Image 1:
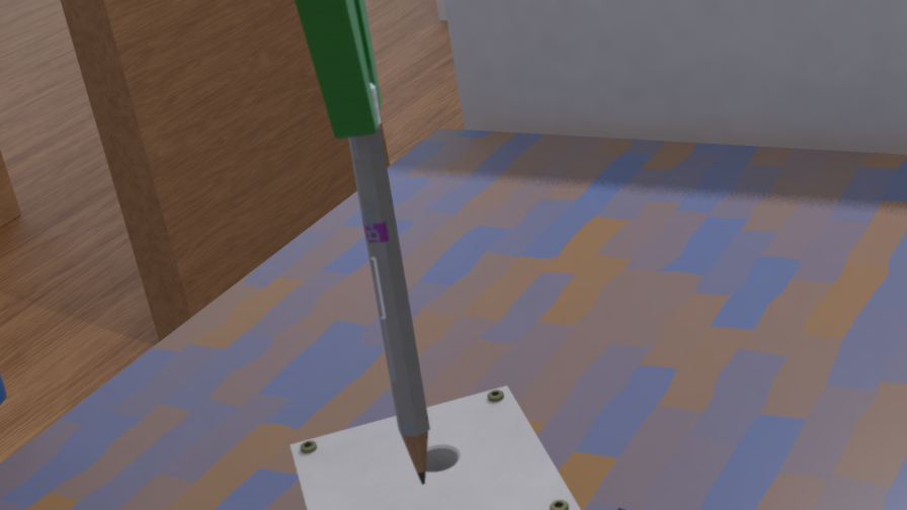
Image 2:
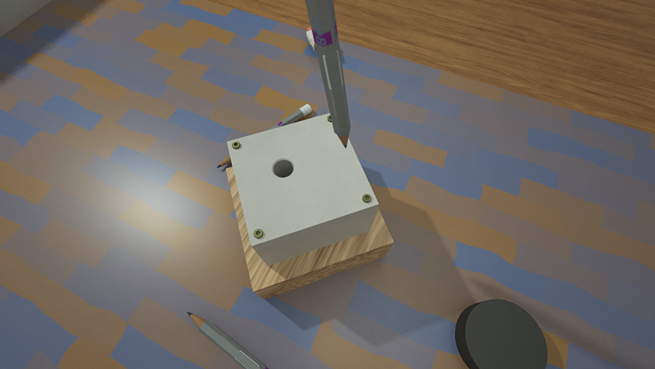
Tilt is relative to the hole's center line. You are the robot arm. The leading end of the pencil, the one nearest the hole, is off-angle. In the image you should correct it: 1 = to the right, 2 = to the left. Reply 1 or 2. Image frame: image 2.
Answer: 2
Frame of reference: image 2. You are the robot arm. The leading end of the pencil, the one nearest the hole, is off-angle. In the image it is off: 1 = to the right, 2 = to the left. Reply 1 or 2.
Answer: 1
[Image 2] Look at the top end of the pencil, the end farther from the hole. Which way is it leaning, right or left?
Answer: Left
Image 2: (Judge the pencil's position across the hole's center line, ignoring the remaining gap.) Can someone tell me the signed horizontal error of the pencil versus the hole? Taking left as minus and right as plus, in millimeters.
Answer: +38.7 mm
